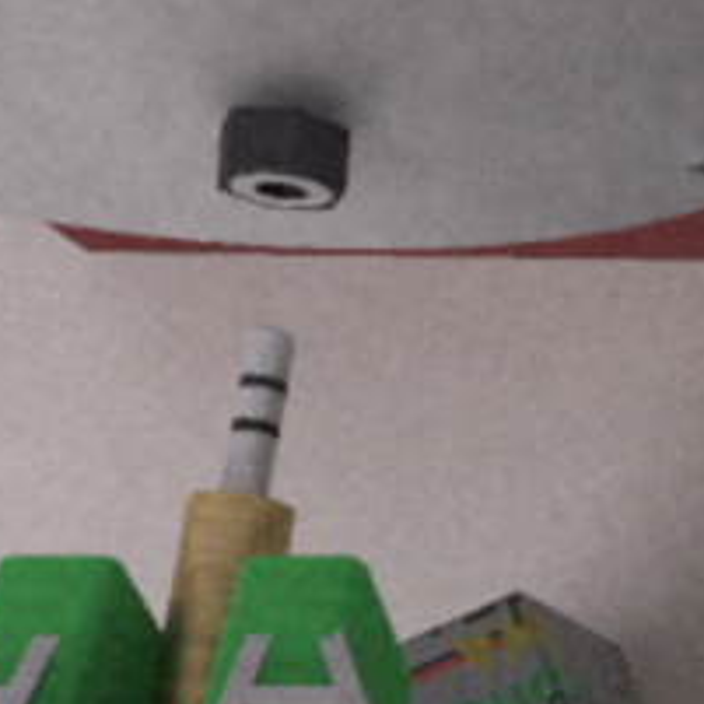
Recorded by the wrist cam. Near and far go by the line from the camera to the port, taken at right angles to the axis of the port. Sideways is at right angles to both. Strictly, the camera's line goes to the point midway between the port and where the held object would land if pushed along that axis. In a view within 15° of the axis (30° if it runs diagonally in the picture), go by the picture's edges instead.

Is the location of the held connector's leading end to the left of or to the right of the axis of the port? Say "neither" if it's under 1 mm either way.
neither
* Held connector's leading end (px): [273, 330]
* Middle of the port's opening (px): [281, 190]
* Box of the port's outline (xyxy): [253, 181, 309, 199]
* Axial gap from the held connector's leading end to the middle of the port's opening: 11 mm
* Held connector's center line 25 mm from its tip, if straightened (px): [251, 652]
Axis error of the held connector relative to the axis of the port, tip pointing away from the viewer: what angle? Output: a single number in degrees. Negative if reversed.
4
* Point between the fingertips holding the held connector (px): [216, 621]
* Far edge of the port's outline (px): [281, 198]
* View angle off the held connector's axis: 72 degrees
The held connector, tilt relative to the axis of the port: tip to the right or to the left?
Right
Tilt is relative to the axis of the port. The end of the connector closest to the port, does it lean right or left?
It leans right.
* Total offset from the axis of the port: 0 mm
